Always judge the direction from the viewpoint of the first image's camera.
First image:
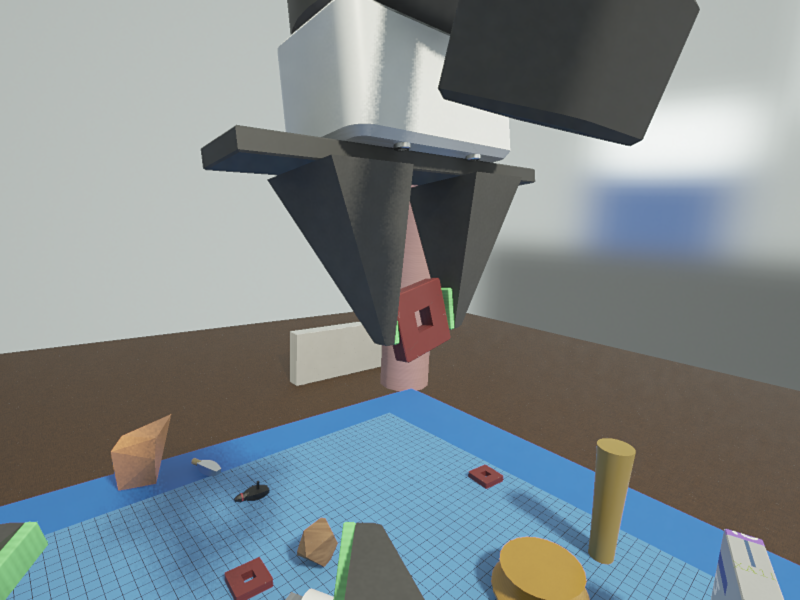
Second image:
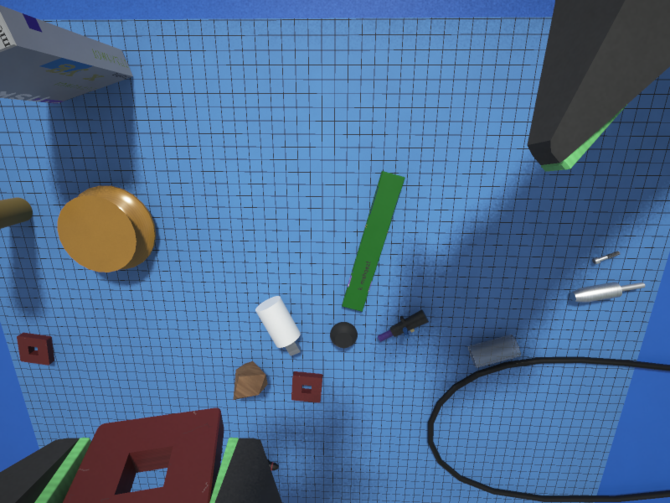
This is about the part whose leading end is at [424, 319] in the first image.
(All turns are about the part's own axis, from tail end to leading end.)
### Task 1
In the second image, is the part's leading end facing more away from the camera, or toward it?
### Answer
toward
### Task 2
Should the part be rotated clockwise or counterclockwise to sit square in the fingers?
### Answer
clockwise
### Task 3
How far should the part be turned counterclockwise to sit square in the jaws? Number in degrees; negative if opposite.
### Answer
-10
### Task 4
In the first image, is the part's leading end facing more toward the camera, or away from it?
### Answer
toward
